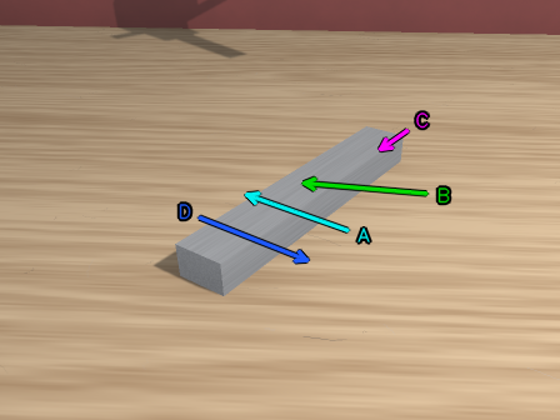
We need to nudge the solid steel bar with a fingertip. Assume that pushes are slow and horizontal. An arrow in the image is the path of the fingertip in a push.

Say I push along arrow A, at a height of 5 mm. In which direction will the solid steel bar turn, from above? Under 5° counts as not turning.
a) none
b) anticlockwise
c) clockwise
c

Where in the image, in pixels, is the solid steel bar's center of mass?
(309, 194)

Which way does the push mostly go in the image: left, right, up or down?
left

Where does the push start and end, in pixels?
From (347, 230) to (247, 194)
